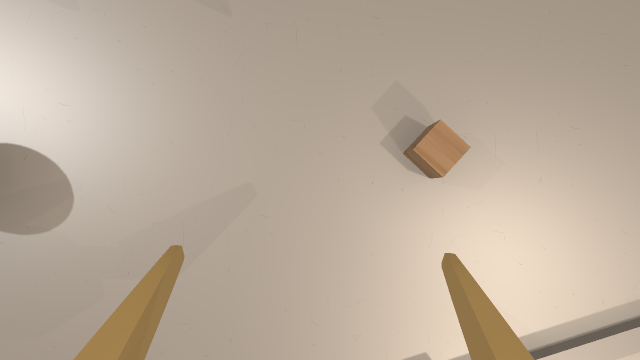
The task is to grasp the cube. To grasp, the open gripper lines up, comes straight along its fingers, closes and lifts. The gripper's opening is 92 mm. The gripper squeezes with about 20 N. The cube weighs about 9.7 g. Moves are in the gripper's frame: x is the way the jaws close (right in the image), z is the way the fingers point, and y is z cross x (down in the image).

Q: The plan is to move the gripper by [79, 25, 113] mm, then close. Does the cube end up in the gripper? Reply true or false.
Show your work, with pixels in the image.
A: Open fingertips: [366, 158] and [503, 162]
Their height above the table: 7 mm
Way in: clear.
The fingers overlap it by 22 mm from their tips.
They meet a corner or a slope.
That's too steep for friction to hold.
Answer: false

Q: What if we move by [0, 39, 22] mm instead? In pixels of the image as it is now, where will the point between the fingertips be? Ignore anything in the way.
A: [312, 279]

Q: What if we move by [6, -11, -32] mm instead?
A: [335, 316]

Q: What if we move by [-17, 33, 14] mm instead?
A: [273, 282]

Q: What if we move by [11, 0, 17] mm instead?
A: [342, 224]
